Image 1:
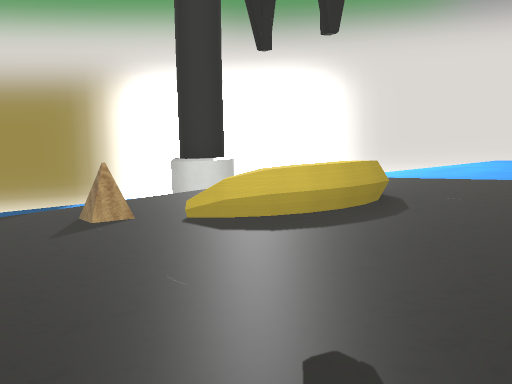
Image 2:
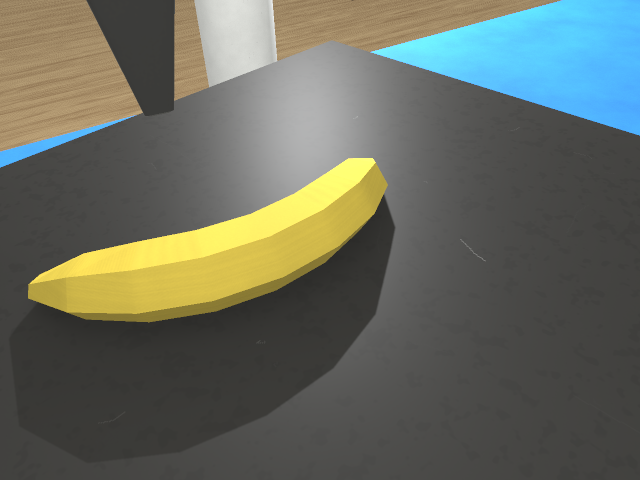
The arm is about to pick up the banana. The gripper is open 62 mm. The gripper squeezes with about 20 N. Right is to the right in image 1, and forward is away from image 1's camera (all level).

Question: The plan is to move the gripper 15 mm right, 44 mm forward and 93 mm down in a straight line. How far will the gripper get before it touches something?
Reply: About 94 mm
